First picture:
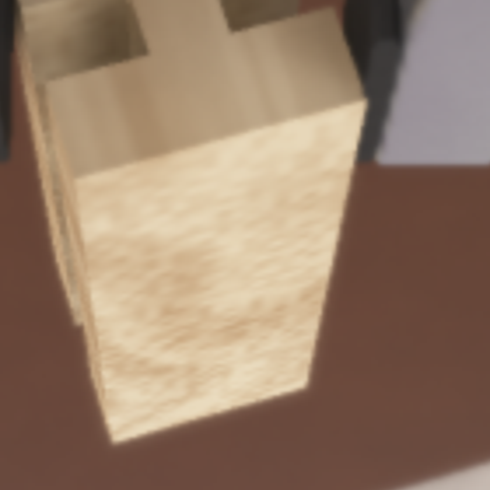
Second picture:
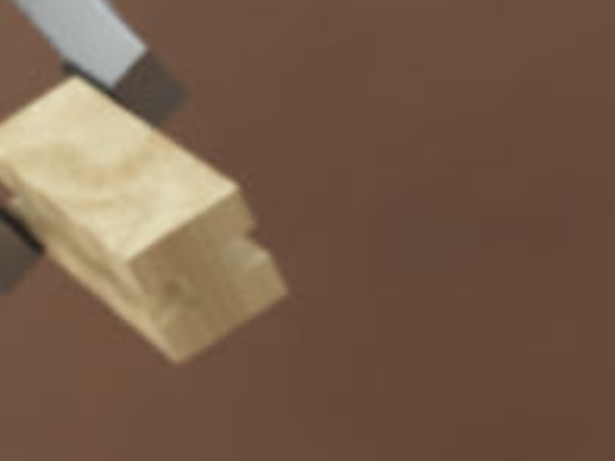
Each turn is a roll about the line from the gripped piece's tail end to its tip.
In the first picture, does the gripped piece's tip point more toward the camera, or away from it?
Away

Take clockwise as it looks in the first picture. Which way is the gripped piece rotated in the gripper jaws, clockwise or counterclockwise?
Counterclockwise

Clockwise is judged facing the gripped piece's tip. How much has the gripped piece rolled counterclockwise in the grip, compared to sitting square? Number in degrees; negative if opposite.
-17
